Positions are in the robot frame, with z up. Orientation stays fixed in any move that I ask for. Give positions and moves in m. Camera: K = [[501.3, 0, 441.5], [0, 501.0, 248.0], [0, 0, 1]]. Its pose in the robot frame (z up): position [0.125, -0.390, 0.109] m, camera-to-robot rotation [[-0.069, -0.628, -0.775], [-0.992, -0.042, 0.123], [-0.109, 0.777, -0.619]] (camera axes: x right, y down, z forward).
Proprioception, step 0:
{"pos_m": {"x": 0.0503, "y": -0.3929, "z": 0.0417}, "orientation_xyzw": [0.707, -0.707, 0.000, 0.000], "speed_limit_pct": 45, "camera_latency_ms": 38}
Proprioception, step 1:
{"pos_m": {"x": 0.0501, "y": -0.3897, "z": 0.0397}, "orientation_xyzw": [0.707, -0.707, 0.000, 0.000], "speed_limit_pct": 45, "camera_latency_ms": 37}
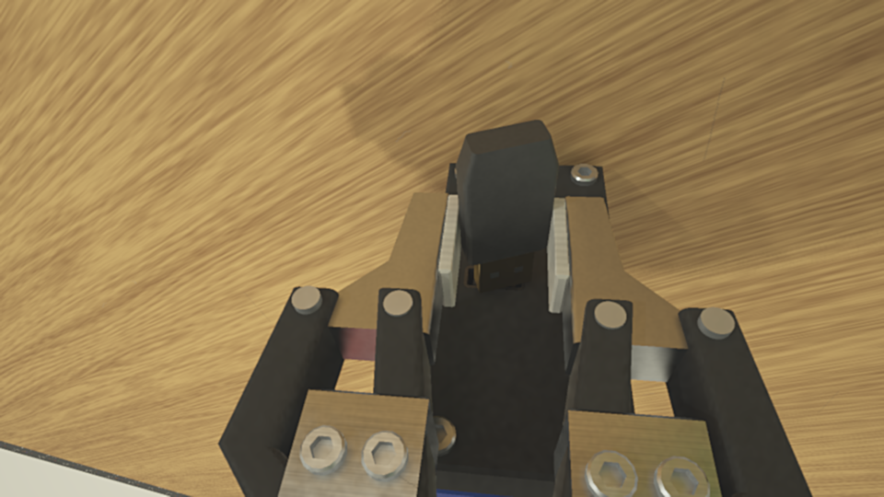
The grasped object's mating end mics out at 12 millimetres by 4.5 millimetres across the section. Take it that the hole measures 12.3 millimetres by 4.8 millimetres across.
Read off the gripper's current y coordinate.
-0.3897
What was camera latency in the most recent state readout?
37 ms
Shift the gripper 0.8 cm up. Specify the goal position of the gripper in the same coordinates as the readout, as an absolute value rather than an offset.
{"x": 0.0501, "y": -0.3897, "z": 0.0477}
